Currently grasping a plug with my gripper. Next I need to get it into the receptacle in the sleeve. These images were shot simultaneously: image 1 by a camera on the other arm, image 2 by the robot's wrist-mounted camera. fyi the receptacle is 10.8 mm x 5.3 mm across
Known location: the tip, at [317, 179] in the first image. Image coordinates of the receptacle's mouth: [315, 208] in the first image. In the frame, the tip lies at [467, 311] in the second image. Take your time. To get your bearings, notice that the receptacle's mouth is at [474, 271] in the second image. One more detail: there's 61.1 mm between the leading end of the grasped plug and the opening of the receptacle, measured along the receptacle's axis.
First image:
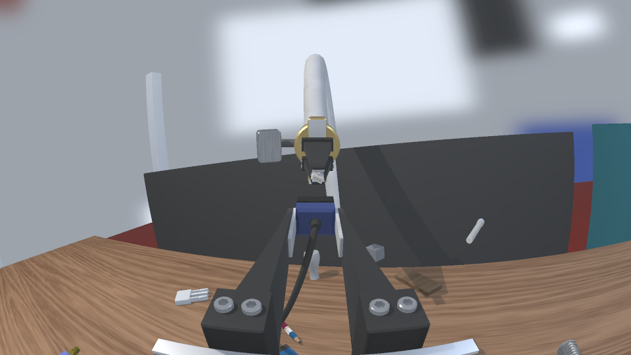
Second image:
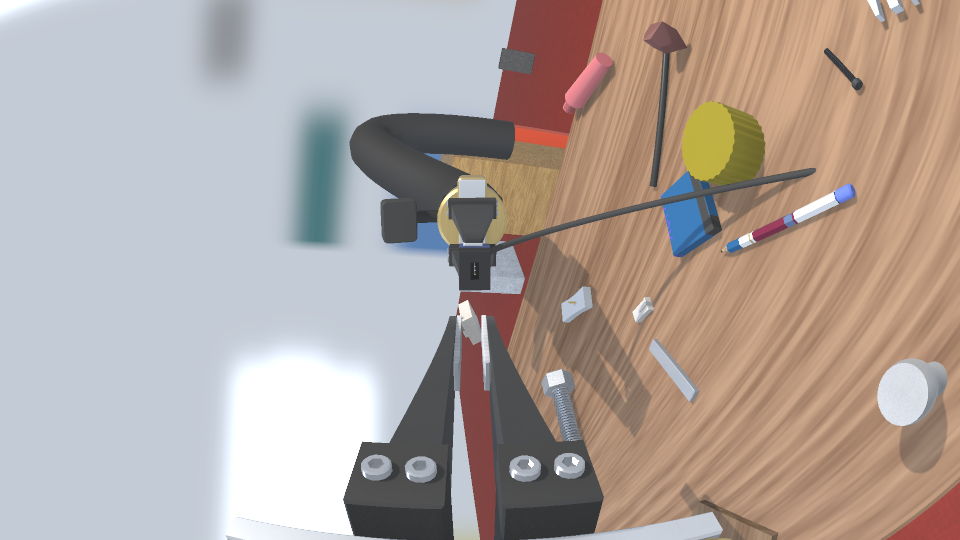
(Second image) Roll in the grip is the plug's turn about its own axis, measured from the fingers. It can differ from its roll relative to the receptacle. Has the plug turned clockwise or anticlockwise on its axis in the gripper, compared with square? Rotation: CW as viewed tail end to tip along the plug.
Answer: anticlockwise

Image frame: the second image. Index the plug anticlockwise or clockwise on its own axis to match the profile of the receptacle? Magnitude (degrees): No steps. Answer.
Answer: clockwise, 26°

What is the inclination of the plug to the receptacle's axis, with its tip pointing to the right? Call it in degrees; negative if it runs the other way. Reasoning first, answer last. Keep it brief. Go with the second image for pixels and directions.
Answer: Tip at [467, 311]
20 mm back along its center line: [472, 328]
If it were straight, that would be at [467, 328]
The difference has a component of 4.5 px to the right
At about 2.36 px/mm, that's 4.5 / 2.36 = 1.9 mm
Its tail end leans asin(1.9 / 20) = 5° that way, so its tip points to the left
=> -5

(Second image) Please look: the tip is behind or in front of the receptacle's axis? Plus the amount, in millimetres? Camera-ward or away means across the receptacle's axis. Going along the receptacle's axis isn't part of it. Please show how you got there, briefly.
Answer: The second image: tip at [467, 311], receptacle at [474, 271]
The first image: tip at [317, 179], receptacle at [315, 208]
Let g be the gap along the axis, d the offset away from the second image's camera, and s the offset to the right in the second image
s ≈ -3.8 mm
In the second image it looks 18.6 mm out along the axis: 0.28 g + 0.96 d + 0.03 s = 18.6
In the first image it looks 26.9 mm out along the axis: 0.38 g - 0.92 s = 26.9
Solving: g = 61.6 mm, d = 1.5 mm
=> behind, 1.5 mm
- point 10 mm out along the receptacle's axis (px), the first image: [315, 203]
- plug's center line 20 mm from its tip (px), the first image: [317, 175]
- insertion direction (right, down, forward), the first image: [0.00, 0.28, -0.96]
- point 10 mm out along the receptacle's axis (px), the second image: [474, 276]
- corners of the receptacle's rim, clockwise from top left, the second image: [470, 262], [479, 262], [479, 279], [470, 279]
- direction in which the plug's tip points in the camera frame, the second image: [-0.12, -0.28, 0.95]
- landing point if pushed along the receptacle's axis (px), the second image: [468, 273]
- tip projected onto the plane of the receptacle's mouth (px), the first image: [317, 203]

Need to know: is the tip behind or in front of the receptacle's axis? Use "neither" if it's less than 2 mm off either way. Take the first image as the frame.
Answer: in front
